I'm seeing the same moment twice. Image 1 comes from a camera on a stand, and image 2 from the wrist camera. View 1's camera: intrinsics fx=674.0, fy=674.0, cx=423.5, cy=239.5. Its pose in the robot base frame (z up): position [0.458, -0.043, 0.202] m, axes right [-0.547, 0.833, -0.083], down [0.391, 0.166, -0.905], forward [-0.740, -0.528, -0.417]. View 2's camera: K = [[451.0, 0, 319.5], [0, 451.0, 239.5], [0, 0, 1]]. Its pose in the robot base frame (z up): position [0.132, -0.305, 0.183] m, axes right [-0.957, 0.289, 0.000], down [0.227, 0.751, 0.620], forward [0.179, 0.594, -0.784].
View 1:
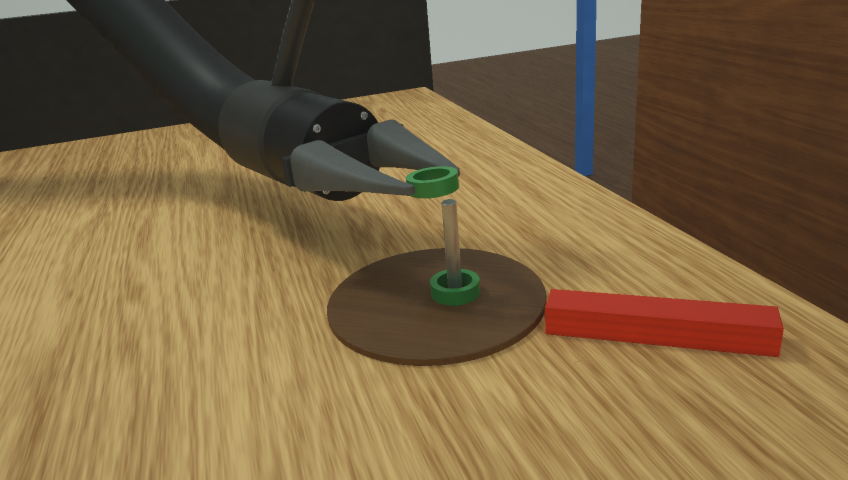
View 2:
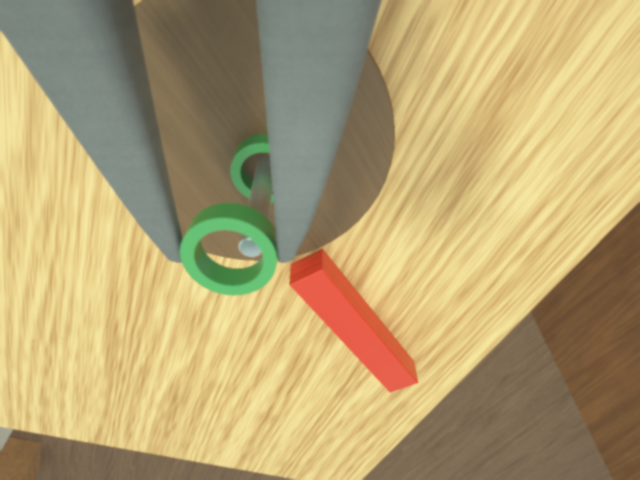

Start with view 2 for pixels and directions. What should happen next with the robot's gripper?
Tilt the grasped collar's rear end 3.9° farther from the camera, pivoting on its leading end. Shift the grasped collar 5.5 mm right and 6.1 mm farther from the camera. Then guide it straight on.
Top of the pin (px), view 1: (448, 201)
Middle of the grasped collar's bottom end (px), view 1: (433, 189)
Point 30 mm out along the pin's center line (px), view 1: (444, 146)
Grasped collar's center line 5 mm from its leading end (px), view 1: (432, 180)
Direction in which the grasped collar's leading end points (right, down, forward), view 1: [0.14, 0.92, 0.37]
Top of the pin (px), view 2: (250, 248)
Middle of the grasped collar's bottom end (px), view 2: (233, 242)
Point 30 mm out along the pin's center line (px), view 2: (237, 319)
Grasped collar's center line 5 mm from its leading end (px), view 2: (231, 251)
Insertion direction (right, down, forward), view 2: [0.00, -0.62, 0.78]
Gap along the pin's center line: 5.9 mm
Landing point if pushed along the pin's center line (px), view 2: (236, 230)
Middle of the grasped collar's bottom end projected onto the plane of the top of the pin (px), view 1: (434, 200)

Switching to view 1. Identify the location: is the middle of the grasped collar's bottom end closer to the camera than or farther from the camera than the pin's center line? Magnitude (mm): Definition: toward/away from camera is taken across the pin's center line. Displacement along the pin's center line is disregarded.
3.3 mm farther

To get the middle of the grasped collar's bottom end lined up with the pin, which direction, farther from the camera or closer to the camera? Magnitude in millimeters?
3.3 mm closer
